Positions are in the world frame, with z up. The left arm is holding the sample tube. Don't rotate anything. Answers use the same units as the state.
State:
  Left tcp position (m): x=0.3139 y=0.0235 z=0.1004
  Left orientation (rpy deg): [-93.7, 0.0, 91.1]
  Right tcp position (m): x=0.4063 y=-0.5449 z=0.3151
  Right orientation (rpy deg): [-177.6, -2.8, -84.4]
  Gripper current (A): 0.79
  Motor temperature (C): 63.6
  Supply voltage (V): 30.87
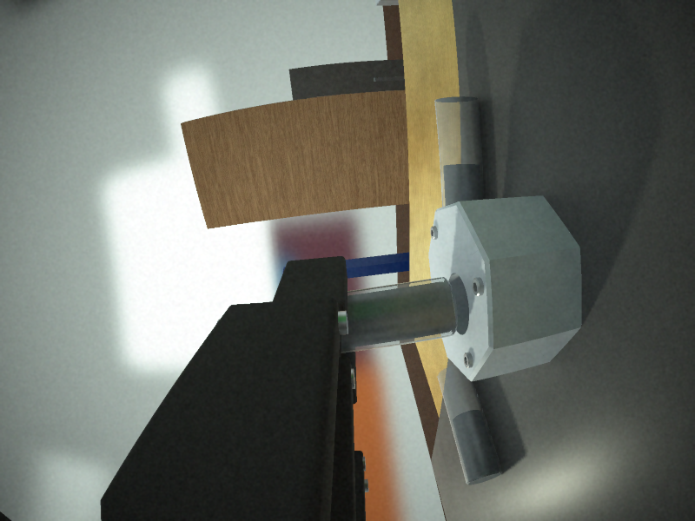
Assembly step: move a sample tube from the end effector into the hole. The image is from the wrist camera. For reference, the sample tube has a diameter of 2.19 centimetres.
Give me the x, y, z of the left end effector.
x=0.3139 y=0.0235 z=0.1004
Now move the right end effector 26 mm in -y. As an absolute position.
x=0.4063 y=-0.5709 z=0.3151
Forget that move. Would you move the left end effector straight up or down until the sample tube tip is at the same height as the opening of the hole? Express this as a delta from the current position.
x=0.0000 y=0.0000 z=-0.0033
